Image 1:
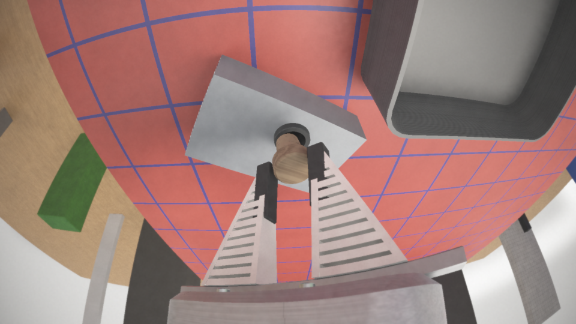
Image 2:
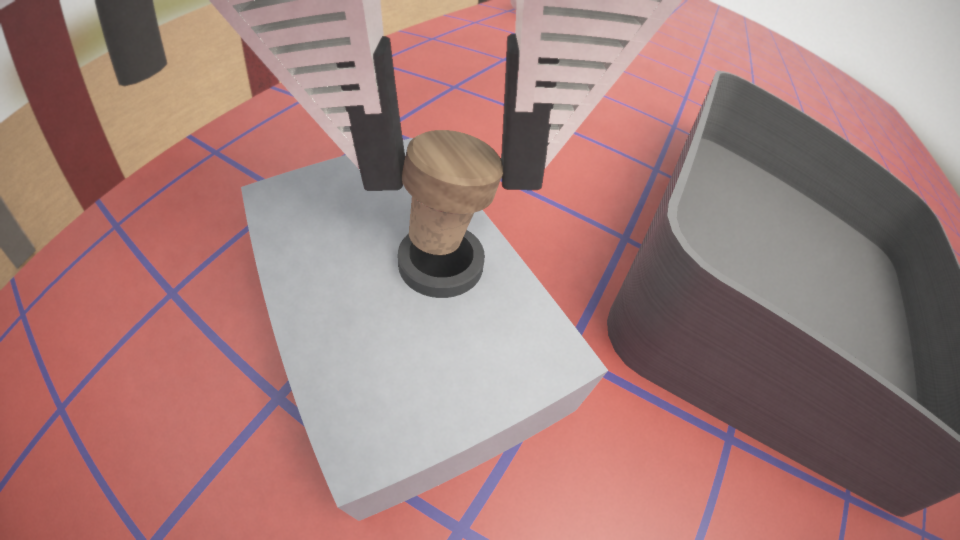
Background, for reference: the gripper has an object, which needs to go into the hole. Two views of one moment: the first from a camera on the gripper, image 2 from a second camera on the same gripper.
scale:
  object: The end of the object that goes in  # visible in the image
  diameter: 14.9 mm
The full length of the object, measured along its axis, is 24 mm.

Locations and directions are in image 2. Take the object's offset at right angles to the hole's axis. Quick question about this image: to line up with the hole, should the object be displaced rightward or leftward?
It should be displaced rightward.
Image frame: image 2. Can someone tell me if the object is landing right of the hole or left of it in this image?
It's landing left of it.
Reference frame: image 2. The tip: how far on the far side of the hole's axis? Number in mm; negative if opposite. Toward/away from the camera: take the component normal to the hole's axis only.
2.9
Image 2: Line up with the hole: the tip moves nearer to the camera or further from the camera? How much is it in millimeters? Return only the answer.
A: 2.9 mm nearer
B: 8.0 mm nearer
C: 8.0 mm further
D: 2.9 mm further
A
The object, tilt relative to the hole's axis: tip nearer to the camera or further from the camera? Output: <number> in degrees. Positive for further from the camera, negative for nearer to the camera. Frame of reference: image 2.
-4
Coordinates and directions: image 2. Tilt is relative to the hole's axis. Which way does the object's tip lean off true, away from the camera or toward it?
Toward
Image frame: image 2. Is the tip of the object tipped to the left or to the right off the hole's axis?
Left
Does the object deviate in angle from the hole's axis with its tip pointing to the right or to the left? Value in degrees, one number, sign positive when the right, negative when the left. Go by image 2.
-9
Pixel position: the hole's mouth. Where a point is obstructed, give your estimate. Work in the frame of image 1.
(292, 141)
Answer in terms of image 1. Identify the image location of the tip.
(287, 143)
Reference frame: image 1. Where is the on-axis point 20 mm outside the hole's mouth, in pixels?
(294, 167)
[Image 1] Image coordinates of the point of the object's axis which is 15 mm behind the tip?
(291, 159)
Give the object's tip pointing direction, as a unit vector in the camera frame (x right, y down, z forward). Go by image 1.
[-0.16, -0.63, 0.76]
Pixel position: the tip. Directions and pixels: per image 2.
(434, 235)
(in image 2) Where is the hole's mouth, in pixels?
(441, 252)
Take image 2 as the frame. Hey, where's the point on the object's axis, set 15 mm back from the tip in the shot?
(448, 186)
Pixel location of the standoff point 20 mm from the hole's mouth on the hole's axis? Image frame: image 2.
(445, 188)
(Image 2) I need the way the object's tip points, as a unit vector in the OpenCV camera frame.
[-0.26, 0.67, 0.69]
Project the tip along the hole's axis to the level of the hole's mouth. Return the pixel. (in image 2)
(434, 243)
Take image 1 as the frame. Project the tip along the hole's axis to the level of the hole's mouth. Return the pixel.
(287, 139)
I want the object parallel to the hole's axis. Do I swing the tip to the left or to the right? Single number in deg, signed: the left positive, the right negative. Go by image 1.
-6
